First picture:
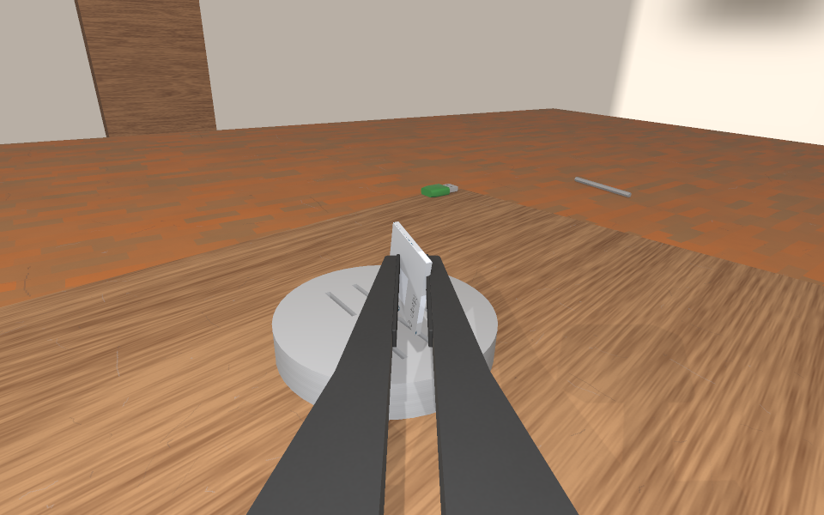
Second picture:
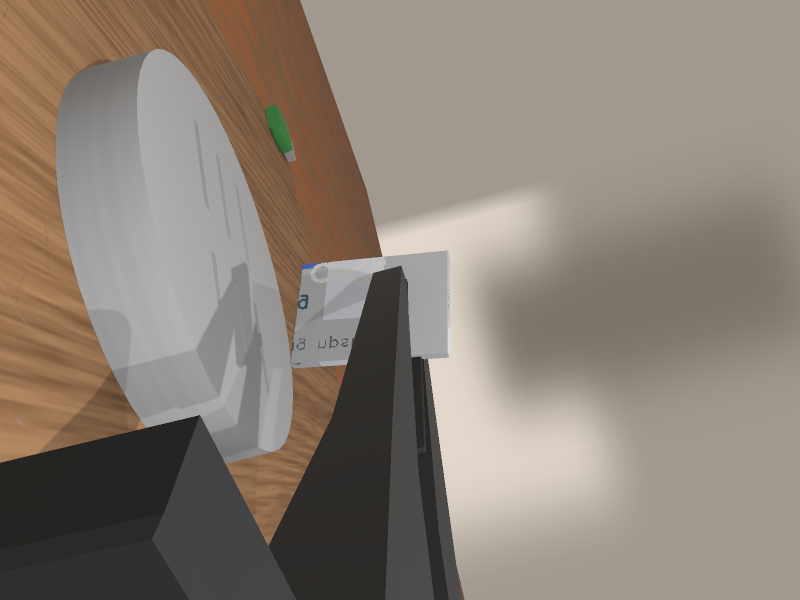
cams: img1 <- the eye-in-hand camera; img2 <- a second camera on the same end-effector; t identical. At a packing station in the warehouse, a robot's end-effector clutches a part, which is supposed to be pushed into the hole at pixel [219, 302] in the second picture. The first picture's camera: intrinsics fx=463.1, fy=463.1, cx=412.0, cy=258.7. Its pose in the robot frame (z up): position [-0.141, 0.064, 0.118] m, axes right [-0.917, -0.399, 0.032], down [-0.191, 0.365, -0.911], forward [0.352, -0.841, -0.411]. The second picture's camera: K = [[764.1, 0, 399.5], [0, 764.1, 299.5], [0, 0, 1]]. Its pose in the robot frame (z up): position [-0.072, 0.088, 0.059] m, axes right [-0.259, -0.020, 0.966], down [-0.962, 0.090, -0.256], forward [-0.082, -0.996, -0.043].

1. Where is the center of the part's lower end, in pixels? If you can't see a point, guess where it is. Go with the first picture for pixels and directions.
[402, 312]

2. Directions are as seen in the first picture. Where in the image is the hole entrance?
[386, 342]

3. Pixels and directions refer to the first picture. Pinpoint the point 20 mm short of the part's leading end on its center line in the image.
[408, 269]

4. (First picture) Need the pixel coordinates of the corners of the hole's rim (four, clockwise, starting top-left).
[366, 328], [372, 326], [408, 356], [402, 359]

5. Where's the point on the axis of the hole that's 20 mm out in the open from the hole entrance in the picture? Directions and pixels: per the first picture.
[386, 296]

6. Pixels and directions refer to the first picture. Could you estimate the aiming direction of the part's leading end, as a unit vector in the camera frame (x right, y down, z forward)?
[-0.11, 0.79, 0.60]

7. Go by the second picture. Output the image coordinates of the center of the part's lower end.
[297, 314]

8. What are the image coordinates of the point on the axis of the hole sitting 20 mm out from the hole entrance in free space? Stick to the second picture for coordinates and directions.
[311, 277]

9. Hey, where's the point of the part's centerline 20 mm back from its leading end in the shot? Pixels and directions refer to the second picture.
[391, 306]

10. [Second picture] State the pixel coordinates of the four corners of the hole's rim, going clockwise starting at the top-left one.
[210, 249], [215, 255], [228, 357], [224, 353]

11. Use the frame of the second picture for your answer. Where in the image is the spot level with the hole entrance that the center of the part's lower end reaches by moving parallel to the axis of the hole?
[227, 333]

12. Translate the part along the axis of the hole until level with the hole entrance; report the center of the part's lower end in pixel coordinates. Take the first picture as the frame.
[401, 347]

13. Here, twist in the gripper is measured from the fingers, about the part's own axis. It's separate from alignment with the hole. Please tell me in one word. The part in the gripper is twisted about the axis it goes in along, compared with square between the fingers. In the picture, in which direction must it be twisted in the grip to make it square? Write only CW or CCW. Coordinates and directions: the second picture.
CW

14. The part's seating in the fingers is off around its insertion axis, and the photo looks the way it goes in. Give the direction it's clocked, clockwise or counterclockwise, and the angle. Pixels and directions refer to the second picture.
counterclockwise, 27°

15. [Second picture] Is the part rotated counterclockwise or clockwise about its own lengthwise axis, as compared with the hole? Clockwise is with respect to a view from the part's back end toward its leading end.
clockwise

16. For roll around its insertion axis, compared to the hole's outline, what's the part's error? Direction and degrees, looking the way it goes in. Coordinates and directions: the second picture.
Clockwise 9°

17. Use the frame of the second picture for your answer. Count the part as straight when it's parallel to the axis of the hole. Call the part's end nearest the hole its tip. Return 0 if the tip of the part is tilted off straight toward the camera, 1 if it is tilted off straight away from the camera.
1

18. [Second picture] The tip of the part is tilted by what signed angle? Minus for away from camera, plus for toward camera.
-10°

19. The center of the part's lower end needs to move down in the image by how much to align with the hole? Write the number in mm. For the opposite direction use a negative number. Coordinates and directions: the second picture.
-6.7

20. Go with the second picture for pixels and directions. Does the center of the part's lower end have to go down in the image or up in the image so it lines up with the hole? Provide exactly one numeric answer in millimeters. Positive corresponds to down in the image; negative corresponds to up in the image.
-6.7

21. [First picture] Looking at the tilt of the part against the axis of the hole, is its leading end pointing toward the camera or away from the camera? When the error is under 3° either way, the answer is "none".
away
